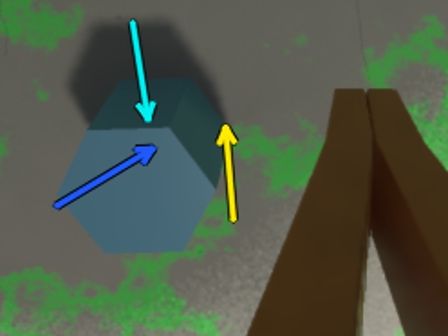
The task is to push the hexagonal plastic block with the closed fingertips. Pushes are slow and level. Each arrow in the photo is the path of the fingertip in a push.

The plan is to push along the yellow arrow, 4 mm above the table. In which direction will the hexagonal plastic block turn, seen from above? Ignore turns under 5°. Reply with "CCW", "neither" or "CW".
CCW
